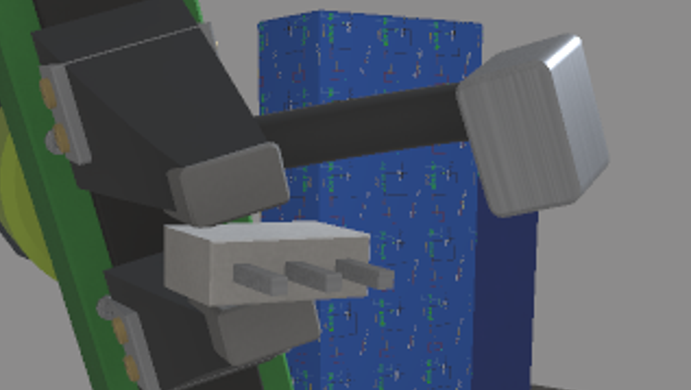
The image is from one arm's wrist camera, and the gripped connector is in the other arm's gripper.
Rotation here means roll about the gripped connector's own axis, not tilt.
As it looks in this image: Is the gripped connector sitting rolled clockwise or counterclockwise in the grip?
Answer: clockwise
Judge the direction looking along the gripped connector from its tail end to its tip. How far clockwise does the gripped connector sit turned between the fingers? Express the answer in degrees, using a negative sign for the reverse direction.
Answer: -16
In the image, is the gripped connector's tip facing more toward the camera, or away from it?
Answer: toward
